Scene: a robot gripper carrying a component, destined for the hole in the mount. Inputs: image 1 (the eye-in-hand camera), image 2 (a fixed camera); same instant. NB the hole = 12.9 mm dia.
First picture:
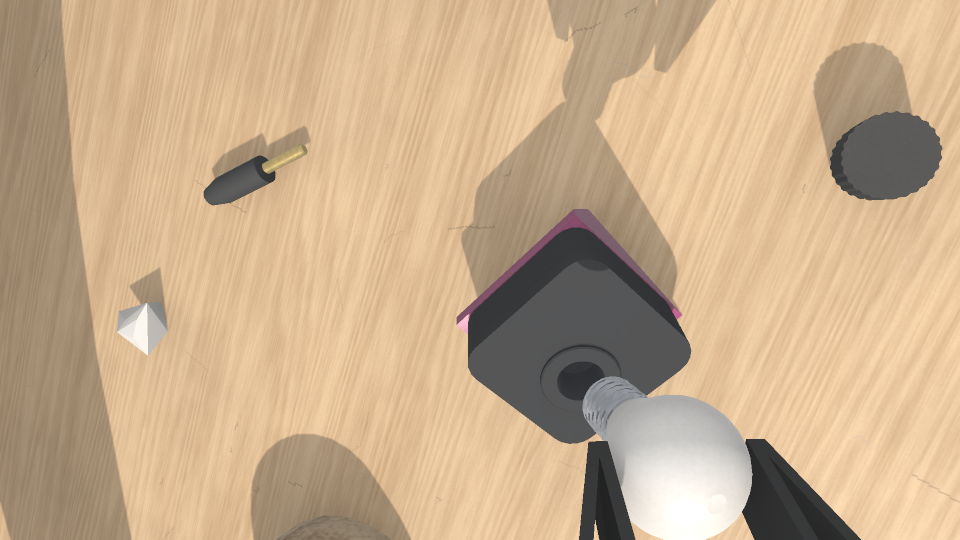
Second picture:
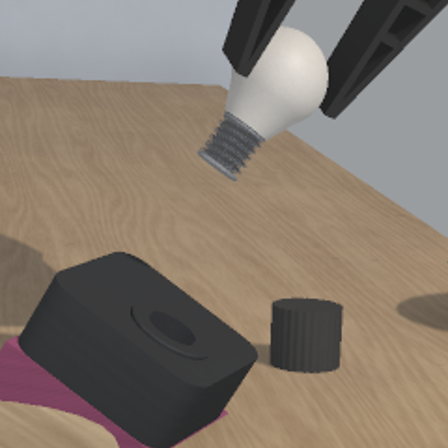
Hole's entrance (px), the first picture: [581, 381]
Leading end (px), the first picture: [608, 402]
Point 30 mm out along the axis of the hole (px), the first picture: [601, 464]
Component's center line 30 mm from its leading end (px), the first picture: [689, 478]
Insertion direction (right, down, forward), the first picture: [-0.02, -0.47, 0.88]
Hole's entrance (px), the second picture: [172, 328]
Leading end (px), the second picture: [215, 167]
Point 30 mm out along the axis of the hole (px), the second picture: [236, 225]
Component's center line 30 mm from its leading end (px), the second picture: [289, 62]
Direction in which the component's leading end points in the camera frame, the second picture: [-0.58, 0.81, 0.08]
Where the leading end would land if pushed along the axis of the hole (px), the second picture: [146, 281]
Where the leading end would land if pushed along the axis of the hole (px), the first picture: [582, 315]
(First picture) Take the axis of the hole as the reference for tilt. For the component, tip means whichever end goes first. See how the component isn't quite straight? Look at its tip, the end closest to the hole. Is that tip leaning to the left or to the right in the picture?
Left
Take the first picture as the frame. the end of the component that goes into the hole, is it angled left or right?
left
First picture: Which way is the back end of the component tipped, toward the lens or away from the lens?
Toward the lens
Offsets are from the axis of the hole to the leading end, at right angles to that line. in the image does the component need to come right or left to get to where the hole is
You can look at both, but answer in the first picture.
left
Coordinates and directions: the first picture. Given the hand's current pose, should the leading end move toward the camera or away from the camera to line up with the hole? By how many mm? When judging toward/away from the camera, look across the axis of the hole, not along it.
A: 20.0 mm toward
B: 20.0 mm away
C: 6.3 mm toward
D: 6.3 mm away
B
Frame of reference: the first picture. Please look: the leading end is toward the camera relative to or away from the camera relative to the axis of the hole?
Toward
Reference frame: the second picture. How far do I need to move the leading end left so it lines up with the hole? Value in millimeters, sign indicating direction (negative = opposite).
-11.2
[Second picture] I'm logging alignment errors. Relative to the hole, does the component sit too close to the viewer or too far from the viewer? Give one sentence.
It sits too far from the viewer.
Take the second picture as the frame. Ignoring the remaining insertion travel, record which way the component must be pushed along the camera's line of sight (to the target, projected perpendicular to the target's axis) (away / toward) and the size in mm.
Toward, 17.3 mm
